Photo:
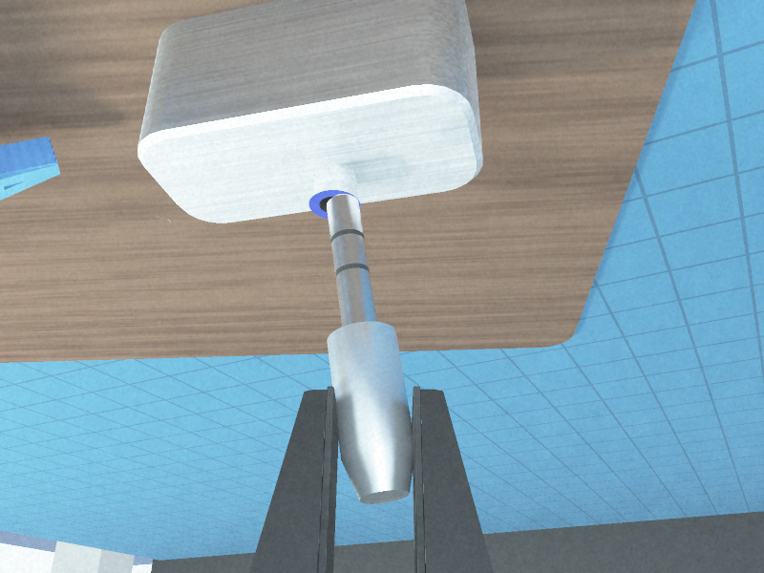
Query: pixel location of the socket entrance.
(334, 205)

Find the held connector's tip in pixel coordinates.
(342, 200)

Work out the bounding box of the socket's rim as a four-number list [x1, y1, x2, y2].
[319, 196, 350, 213]

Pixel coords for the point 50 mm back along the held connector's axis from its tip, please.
(377, 447)

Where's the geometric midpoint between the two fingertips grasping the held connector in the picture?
(374, 403)

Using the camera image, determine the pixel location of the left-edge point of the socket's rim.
(319, 204)

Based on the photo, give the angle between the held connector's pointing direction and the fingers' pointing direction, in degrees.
9 degrees

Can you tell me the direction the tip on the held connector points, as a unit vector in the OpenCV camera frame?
[-0.14, -0.86, 0.49]

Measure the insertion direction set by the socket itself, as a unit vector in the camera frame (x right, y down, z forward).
[0.00, -0.88, 0.47]

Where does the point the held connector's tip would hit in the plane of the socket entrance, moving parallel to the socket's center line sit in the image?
(342, 176)

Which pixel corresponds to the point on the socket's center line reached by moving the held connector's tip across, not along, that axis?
(333, 228)

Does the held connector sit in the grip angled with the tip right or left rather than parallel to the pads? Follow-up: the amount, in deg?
left, 8 degrees

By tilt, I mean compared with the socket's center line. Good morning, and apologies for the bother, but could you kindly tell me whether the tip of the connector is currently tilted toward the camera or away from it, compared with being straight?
Away

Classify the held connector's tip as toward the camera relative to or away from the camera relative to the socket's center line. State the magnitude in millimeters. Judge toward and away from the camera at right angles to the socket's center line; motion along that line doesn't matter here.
toward, 10.4 mm

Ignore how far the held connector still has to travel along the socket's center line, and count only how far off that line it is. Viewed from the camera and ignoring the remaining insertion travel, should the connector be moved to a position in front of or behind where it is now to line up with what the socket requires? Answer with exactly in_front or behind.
behind
